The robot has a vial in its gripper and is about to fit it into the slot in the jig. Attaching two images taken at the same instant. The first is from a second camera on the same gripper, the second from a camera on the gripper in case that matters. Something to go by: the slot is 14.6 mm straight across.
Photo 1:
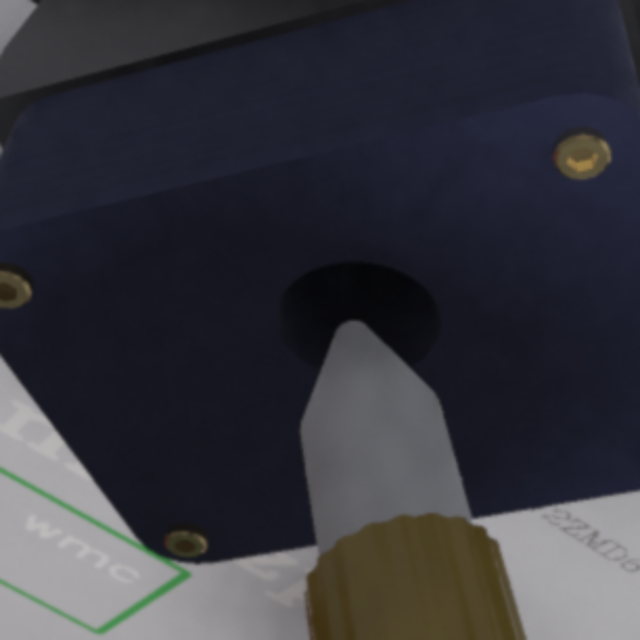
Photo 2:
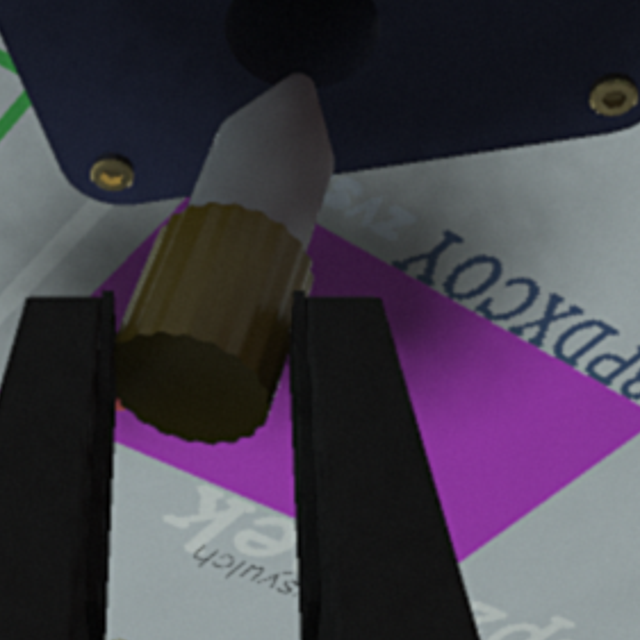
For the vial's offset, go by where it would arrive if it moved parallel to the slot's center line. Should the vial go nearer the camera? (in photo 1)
No
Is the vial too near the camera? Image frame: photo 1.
Yes
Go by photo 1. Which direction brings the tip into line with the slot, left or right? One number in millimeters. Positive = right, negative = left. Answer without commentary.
0.5
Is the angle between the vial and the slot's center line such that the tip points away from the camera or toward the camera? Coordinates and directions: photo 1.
Away
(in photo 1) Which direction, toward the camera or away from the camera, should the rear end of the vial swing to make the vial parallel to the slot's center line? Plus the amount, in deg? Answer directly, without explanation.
Away, 2 degrees
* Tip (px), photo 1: (351,332)
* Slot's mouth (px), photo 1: (358,322)
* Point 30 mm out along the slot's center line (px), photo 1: (336,639)
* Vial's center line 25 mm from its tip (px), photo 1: (407,594)
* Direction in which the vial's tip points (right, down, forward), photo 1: [-0.18, -0.58, 0.80]
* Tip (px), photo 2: (300,85)
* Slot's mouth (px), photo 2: (302,29)
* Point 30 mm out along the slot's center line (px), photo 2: (290,258)
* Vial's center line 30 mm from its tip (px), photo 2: (214,315)
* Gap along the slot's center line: 4.3 mm
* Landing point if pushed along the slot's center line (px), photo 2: (301,56)
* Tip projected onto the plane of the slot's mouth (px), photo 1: (354,296)
